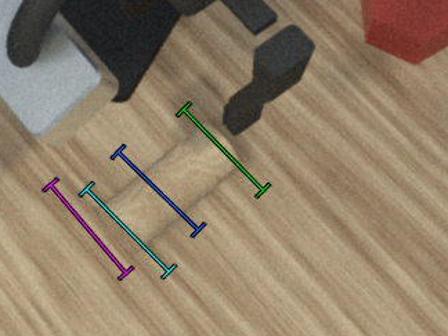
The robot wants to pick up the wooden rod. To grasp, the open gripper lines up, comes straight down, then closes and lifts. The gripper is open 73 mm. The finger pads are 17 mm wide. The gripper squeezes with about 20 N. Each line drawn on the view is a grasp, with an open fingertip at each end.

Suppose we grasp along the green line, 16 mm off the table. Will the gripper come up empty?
No
